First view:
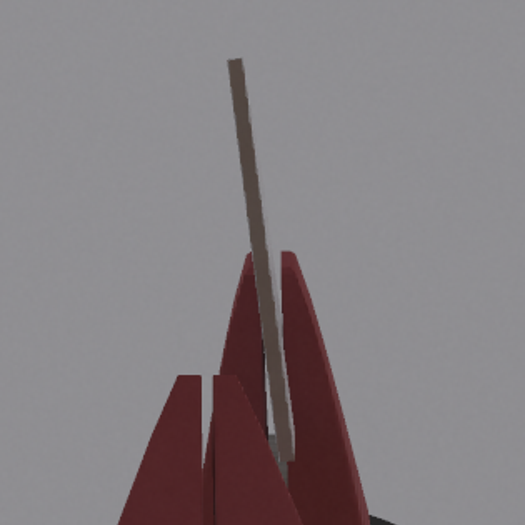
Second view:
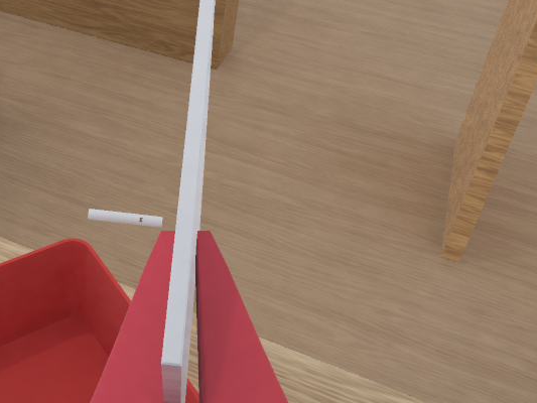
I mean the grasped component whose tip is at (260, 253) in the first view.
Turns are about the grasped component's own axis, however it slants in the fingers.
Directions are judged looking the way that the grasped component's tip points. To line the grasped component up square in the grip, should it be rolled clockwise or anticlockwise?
Anticlockwise
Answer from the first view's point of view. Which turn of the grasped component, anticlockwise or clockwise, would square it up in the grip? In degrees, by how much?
6° clockwise
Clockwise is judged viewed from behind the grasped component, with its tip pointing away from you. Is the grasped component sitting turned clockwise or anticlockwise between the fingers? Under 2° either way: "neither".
Clockwise
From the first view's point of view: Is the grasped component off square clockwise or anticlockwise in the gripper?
Anticlockwise
